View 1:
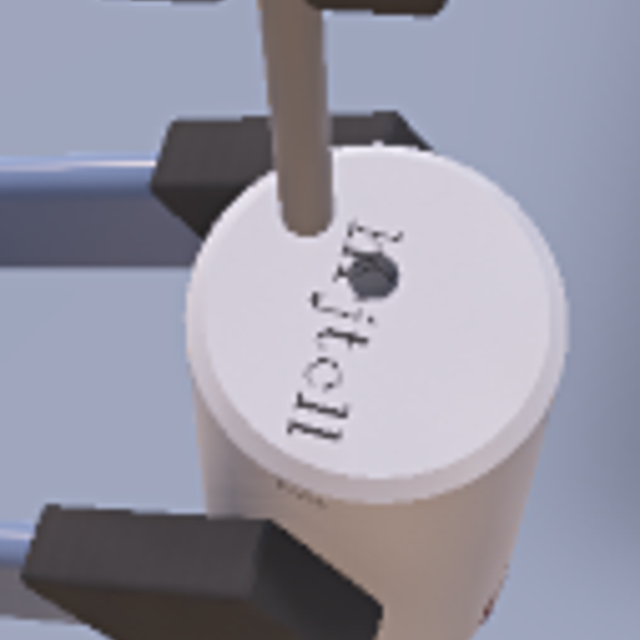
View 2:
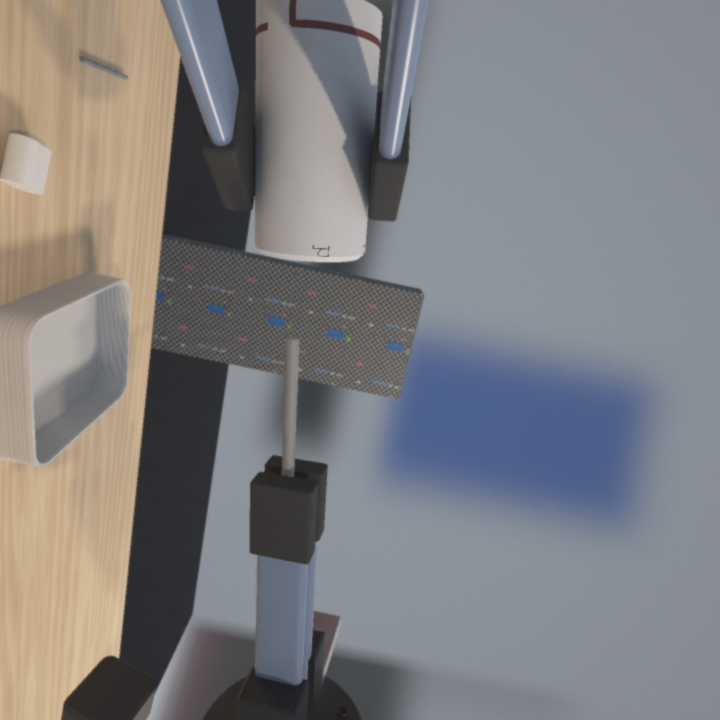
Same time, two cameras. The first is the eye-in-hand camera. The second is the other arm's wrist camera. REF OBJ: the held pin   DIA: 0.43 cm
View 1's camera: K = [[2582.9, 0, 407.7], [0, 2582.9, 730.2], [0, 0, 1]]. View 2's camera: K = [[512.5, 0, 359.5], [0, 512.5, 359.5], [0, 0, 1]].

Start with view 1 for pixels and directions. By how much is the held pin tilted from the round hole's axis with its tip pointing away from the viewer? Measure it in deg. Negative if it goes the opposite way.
-1
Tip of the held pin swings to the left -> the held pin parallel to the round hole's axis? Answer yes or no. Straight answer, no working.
Yes
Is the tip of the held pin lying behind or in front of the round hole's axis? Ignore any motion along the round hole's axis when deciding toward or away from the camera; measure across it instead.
In front
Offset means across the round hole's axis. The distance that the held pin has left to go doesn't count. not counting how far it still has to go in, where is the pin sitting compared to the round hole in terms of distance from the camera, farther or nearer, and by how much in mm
nearer, 6.2 mm
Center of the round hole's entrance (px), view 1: (373, 276)
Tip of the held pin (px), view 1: (307, 212)
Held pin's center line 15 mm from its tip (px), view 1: (299, 121)
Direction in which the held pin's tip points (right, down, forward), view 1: [0.00, 0.24, 0.97]
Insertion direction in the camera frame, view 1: [-0.04, 0.23, 0.97]
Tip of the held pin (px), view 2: (292, 338)
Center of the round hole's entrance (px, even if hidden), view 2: (320, 255)
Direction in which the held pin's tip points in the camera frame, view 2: [0.07, -0.96, -0.29]
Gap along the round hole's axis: 26.1 mm
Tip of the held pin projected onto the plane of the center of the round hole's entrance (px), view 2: (295, 255)
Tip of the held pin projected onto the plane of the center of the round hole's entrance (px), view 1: (306, 339)
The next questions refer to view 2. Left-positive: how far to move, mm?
-7.7 mm
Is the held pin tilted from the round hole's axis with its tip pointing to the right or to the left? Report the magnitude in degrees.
0°
